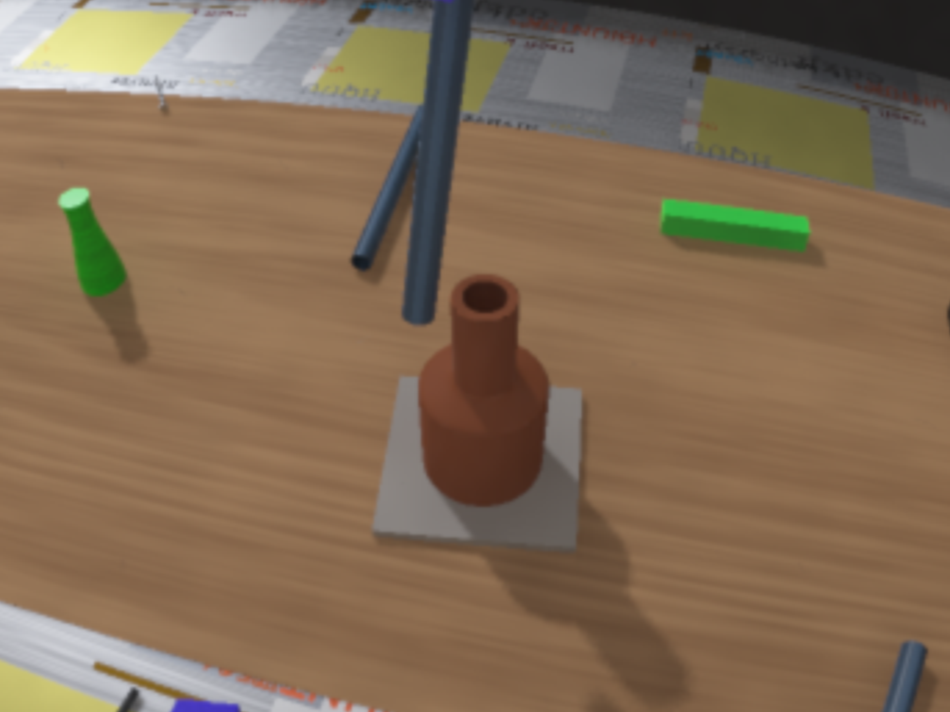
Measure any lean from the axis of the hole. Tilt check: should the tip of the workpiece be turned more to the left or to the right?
right
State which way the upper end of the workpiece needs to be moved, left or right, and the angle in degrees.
Left, 8 degrees
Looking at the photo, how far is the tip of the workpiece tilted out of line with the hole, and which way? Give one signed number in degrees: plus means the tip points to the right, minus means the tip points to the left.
-8°
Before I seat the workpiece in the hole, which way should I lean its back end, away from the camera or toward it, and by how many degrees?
Toward the camera, by 10 degrees.
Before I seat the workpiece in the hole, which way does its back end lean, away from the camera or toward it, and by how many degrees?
Away from the camera, by 10 degrees.
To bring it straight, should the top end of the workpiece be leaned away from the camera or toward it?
Lean it 10 degrees toward the camera.
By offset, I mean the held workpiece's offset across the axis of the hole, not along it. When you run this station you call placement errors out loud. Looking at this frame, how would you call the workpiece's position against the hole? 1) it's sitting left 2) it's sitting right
1
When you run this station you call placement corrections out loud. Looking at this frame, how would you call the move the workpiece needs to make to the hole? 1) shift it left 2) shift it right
2
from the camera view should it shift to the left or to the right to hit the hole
to the right
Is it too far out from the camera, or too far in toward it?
Too far in toward the camera, 7.5 mm.
